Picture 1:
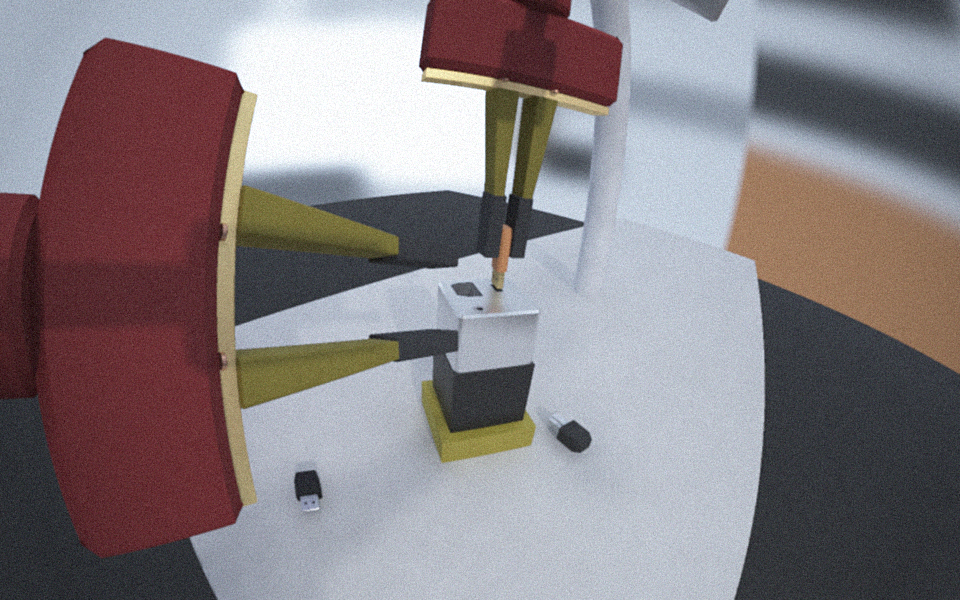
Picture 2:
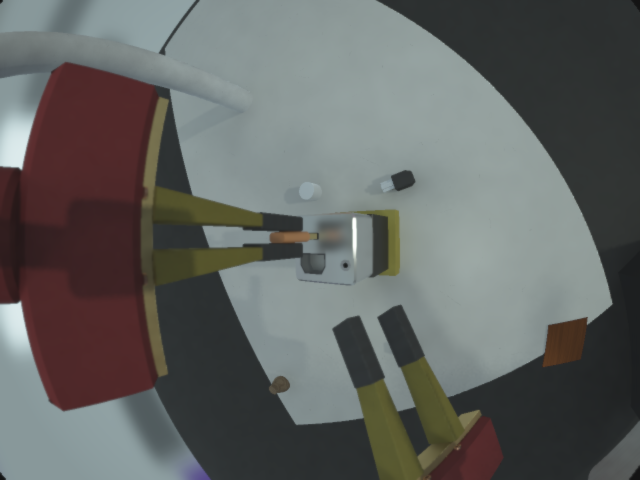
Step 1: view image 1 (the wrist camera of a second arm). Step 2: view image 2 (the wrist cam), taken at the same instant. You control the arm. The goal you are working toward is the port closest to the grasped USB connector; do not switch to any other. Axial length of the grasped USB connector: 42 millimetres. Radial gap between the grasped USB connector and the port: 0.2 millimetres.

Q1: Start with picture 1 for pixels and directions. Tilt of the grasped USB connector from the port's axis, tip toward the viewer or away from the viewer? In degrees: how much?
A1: Toward, 0.1 degrees

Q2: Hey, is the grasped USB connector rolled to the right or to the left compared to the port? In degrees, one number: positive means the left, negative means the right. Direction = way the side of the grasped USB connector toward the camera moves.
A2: 0.0
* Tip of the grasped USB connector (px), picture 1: (496, 285)
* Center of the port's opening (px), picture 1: (496, 287)
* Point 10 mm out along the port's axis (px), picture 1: (498, 274)
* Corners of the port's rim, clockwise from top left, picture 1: (490, 284), (496, 284), (503, 291), (496, 291)
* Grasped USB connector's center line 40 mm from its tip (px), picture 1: (503, 229)
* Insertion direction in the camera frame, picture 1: [-0.09, 0.90, 0.42]
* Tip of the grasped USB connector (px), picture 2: (310, 236)
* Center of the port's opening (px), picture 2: (312, 236)
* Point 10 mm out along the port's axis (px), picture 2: (305, 236)
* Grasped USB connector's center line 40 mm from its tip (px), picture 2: (278, 237)
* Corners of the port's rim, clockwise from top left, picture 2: (305, 233), (318, 233), (318, 239), (305, 239)
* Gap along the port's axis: 1.8 mm
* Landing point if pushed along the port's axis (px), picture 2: (311, 236)
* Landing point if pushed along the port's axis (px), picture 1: (496, 287)
